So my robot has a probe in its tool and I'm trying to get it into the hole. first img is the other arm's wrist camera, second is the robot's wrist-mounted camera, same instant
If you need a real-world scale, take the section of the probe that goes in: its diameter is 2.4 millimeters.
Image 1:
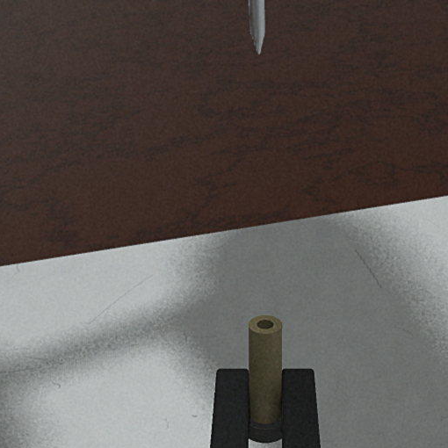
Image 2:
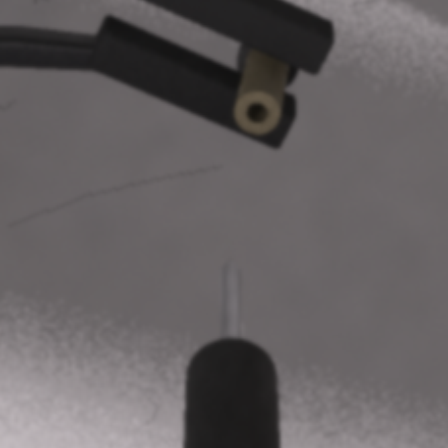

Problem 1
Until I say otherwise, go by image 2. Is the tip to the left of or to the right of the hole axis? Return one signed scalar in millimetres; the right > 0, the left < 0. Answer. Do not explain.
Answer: 0.6

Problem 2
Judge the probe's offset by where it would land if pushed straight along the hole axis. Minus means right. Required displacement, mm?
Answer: 0.6 mm

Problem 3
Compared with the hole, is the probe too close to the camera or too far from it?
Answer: Too close

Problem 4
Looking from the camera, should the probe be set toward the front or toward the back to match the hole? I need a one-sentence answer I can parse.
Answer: It should be set toward the back.

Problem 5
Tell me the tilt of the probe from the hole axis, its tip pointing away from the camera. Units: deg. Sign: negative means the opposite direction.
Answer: 1

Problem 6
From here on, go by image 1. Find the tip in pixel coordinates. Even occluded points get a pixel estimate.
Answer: (258, 53)

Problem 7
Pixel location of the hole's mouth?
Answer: (265, 324)

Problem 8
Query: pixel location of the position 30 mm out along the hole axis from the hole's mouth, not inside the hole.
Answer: (265, 174)

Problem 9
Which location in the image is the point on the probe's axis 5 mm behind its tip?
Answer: (257, 22)

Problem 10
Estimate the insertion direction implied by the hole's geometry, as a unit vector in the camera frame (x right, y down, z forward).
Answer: [0.00, 0.88, 0.48]

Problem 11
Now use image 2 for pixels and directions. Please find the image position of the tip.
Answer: (230, 260)

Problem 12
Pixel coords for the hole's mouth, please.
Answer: (257, 112)

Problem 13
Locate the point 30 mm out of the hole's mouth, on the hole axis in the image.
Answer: (238, 197)

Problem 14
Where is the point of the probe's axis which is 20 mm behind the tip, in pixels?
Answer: (231, 337)

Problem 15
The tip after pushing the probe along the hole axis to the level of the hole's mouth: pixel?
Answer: (262, 107)

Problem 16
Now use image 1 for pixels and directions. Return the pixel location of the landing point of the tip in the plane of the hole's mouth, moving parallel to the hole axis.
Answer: (259, 323)
